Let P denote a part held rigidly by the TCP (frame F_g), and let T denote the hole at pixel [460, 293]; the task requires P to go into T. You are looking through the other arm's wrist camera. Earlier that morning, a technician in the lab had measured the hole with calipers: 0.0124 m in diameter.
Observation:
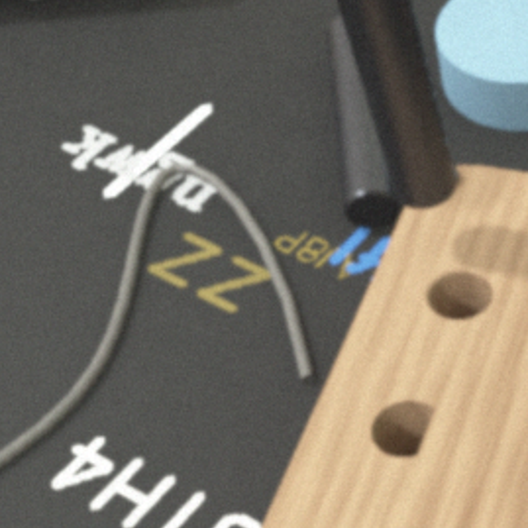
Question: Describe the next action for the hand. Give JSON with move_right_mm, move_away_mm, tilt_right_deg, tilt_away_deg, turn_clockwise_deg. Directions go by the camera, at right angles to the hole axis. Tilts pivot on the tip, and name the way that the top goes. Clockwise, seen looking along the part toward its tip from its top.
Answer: {"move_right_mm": 3.1, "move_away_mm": -15.6, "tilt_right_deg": 4, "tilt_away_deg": -1, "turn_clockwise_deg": 0}
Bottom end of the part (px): (426, 189)
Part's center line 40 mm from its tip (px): (377, 10)
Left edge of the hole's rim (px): (428, 298)
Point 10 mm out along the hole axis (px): (454, 256)
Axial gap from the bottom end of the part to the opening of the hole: 13 mm
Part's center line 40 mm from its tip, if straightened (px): (395, 9)
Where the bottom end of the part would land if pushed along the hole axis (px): (434, 238)
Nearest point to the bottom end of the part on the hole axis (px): (452, 245)
